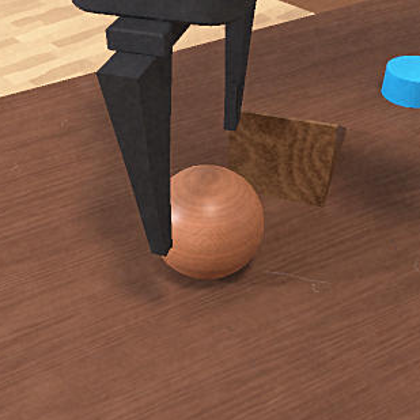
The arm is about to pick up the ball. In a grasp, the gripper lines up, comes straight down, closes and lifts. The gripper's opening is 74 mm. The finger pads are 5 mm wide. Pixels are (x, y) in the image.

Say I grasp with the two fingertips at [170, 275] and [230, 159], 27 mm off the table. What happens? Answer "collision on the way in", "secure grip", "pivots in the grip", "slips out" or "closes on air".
secure grip
